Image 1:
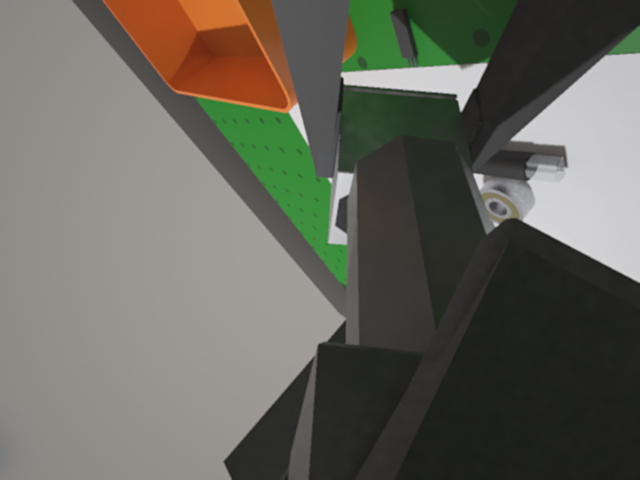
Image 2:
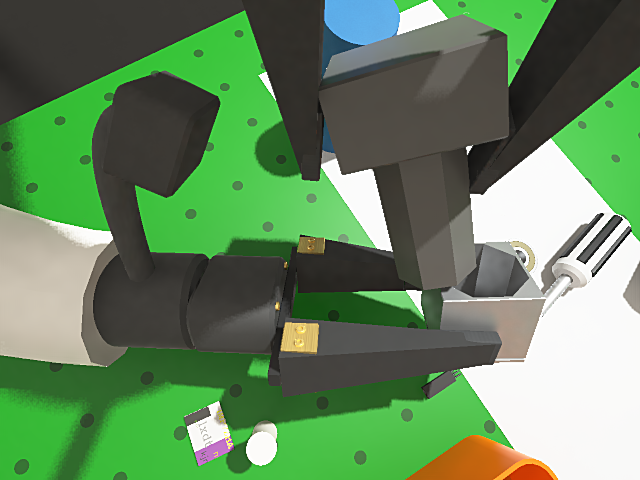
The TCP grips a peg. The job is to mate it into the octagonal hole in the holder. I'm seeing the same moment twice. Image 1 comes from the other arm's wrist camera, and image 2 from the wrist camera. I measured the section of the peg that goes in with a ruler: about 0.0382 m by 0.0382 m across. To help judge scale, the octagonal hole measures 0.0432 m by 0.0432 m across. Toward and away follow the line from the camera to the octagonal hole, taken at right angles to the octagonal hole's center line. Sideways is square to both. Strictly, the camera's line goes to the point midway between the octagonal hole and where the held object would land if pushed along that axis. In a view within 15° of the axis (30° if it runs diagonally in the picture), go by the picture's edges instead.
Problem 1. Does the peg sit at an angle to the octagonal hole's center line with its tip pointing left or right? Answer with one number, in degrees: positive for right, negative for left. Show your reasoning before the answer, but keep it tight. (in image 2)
Tip at [434, 263]
50 mm back along its center line: [420, 180]
If it were straight, that would be at [443, 176]
The difference has a component of 21.6 px left
At about 2.3 px/mm, that's 21.6 / 2.3 = 9.4 mm
Its back end leans asin(9.4 / 50) = 11° that way, so its tip points right
Answer: +11
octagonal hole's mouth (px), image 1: [391, 217]
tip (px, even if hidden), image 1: [408, 187]
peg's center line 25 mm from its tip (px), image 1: [417, 242]
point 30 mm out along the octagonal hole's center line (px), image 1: [394, 287]
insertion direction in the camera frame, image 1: [0.06, -0.85, 0.53]
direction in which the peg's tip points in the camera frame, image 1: [0.06, -0.73, 0.69]
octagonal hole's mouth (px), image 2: [479, 268]
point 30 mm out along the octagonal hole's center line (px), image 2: [488, 219]
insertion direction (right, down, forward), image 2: [0.09, 0.82, 0.56]
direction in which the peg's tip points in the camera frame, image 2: [0.29, 0.79, 0.54]
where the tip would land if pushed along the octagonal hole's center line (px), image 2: [433, 269]
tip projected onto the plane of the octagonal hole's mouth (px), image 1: [407, 178]
